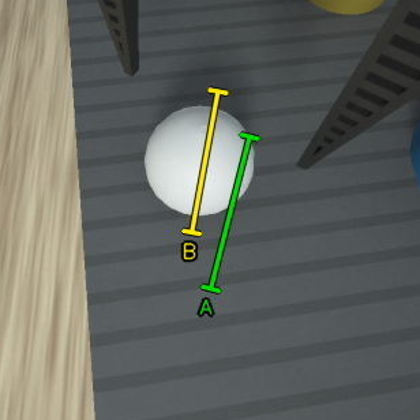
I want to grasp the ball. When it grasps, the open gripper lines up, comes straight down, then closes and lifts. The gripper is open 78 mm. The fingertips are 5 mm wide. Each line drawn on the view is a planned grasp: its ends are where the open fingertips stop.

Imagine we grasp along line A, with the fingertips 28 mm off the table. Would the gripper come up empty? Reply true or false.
true
